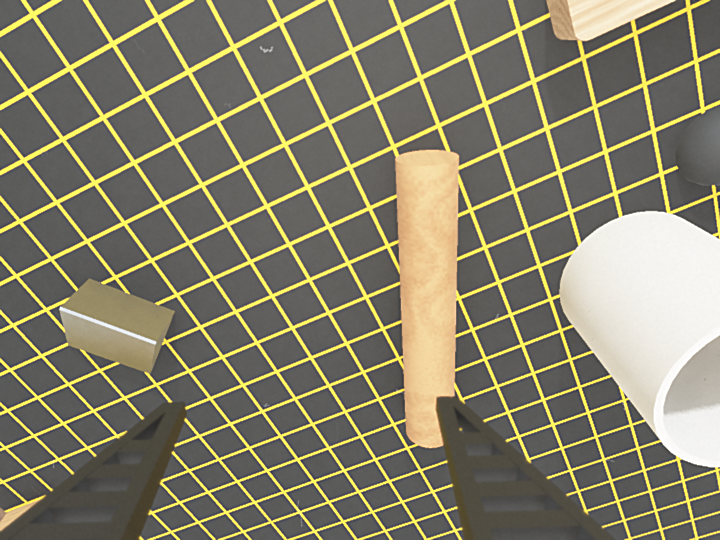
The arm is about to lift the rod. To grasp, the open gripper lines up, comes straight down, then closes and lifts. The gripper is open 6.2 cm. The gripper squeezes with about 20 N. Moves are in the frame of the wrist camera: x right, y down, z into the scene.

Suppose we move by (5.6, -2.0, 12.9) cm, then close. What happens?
The fingers miss it, and close on air.

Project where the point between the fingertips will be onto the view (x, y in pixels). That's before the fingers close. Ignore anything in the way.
(445, 296)

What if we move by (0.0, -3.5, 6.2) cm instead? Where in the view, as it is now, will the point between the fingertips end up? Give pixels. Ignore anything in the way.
(327, 267)

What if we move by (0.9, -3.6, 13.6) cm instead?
(353, 265)

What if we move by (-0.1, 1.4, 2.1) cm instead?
(316, 434)

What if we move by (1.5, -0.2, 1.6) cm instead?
(370, 383)

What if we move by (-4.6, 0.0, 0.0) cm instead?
(125, 405)

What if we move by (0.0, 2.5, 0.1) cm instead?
(311, 504)

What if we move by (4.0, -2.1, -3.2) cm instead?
(512, 336)

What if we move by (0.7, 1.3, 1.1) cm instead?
(341, 440)
